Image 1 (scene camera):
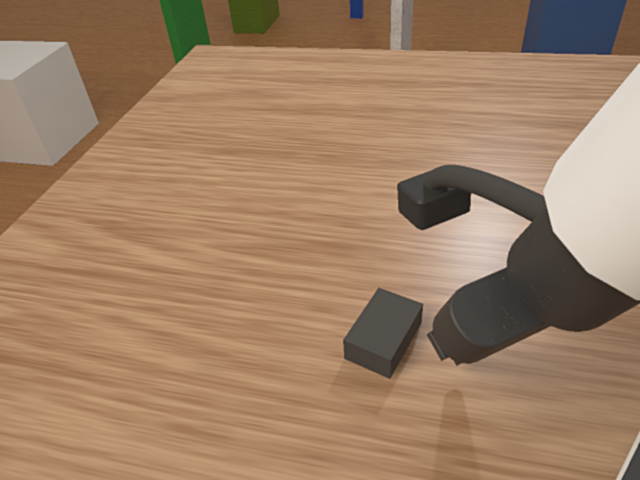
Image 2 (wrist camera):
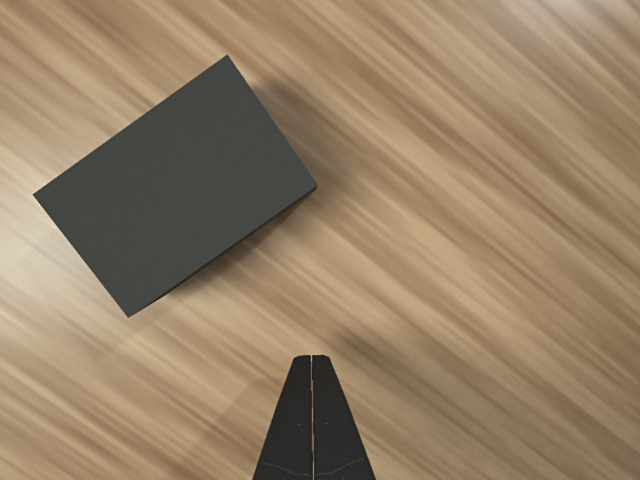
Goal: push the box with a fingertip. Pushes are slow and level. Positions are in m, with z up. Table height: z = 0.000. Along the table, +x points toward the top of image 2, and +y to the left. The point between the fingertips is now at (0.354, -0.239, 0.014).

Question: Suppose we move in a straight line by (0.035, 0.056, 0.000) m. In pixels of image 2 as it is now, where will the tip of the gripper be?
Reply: (117, 247)

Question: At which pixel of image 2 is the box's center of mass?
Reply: (191, 191)

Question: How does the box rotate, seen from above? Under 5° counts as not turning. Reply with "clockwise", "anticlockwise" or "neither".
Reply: clockwise
